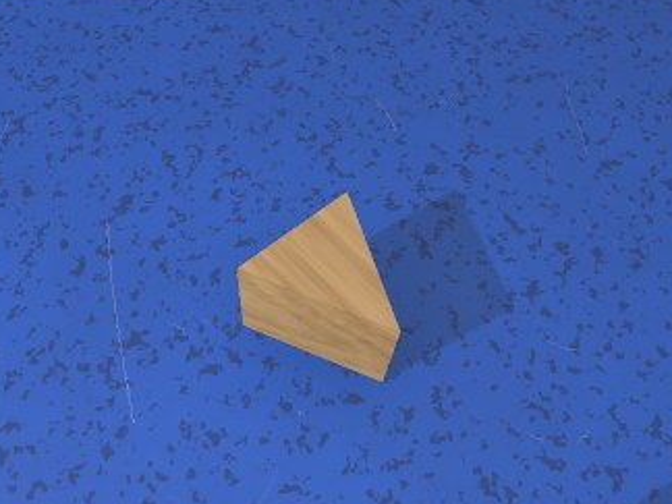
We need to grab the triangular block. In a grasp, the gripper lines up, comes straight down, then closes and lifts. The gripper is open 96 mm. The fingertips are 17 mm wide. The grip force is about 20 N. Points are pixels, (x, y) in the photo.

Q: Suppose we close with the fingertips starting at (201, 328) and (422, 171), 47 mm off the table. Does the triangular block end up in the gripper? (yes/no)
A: no
